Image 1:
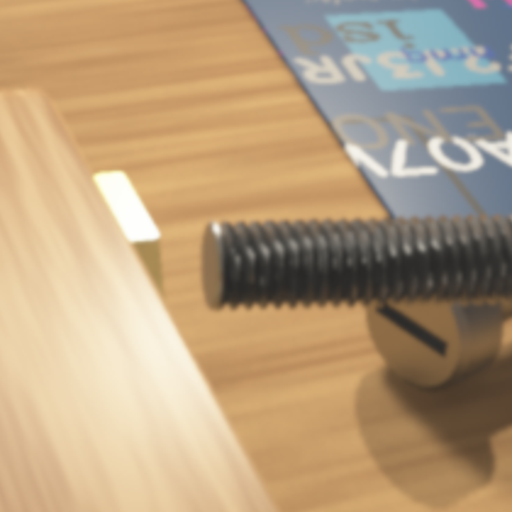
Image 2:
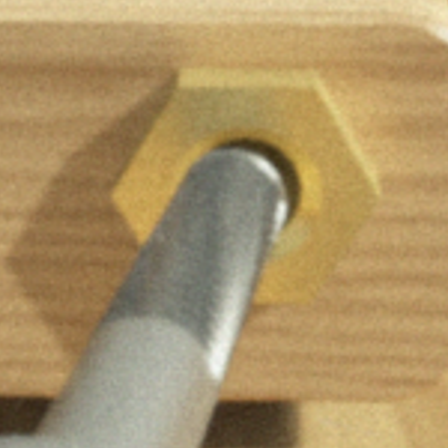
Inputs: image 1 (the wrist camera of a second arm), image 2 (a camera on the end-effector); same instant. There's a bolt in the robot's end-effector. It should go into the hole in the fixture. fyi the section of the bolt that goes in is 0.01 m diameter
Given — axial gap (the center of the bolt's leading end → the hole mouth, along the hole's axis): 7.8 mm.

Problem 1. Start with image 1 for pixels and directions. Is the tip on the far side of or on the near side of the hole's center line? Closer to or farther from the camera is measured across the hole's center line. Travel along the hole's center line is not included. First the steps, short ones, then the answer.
Image 1: tip at (208, 266), hole at (133, 293)
Image 2: tip at (232, 198), hole at (246, 197)
Let g be the gap along the axis, d the offset away from image 1's camera, and s the offset downward in image 1
s ≈ -1.9 mm
In image 1 it looks 8.3 mm out along the axis: 0.96 g - 0.27 d = 8.3
In image 2 it looks -1.2 mm across the axis (right is positive): 0.81 d - 0.59 s = -1.2
Solving: g = 7.8 mm, d = -2.9 mm
Final answer: near side

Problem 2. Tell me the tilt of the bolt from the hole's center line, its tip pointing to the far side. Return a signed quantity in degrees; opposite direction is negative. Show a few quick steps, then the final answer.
Tip at (208, 266)
30 mm back along its center line: (479, 260)
If it were straight, that would be at (462, 234)
The difference has a component of 17.7 px to the near side
At about 4.37 px/mm, that's 17.7 / 4.37 = 4.1 mm
Its tail end leans asin(4.1 / 30) = 8° that way, so its tip points to the far side
Final answer: +8

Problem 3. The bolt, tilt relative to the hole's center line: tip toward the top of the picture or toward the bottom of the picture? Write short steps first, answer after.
Tip at (208, 266)
30 mm back along its center line: (479, 260)
If it were straight, that would be at (462, 234)
The difference has a component of 27.2 px toward the bottom of the picture
At about 9.08 px/mm, that's 27.2 / 9.08 = 3.0 mm
Its tail end leans asin(3.0 / 30) = 6° that way, so its tip points toward the top of the picture
Final answer: up
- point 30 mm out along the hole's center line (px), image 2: (246, 346)
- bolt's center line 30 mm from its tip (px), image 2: (158, 356)
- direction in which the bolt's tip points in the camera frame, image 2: [0.20, -0.33, 0.92]
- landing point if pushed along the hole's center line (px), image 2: (233, 166)
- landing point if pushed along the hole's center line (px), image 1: (138, 275)

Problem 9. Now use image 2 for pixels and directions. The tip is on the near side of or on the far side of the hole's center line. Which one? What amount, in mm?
near side, 3.2 mm

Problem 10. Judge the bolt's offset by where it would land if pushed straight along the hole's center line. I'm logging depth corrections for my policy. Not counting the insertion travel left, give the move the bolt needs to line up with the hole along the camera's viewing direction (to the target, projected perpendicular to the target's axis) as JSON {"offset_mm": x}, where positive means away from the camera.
{"offset_mm": 3.2}
